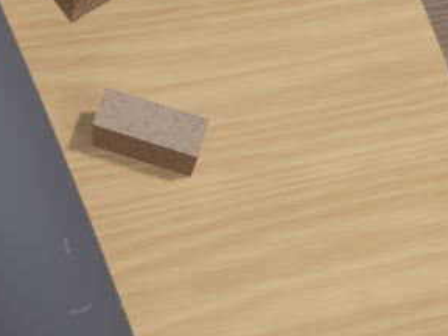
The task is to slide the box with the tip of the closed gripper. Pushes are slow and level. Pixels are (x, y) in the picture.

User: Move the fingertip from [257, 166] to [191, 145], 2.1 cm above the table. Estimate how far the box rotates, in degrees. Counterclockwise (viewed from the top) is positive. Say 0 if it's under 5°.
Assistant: 0
